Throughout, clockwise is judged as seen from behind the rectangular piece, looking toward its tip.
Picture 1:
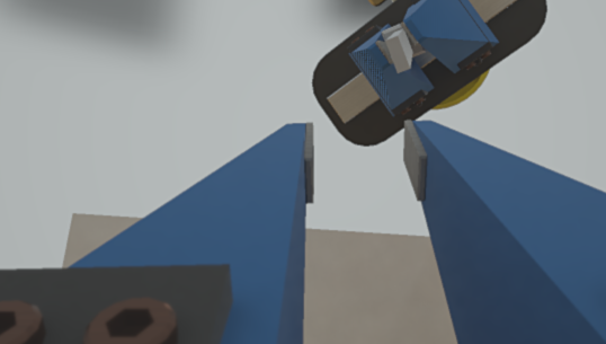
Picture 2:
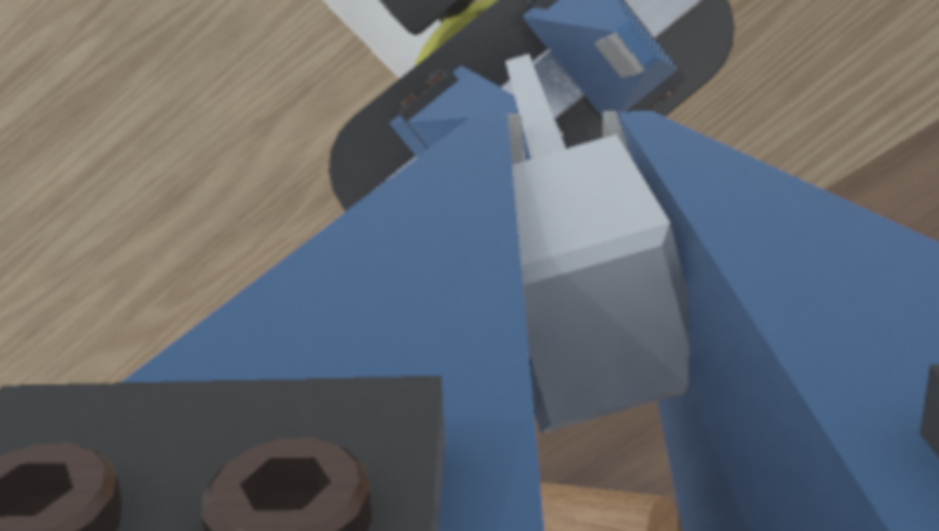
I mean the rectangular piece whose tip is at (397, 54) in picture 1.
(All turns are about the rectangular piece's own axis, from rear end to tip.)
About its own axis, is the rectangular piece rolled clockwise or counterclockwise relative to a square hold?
counterclockwise

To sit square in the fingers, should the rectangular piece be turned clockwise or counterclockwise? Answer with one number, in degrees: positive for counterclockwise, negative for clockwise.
-15

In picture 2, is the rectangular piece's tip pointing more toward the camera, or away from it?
away

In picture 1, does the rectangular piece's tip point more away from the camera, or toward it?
toward
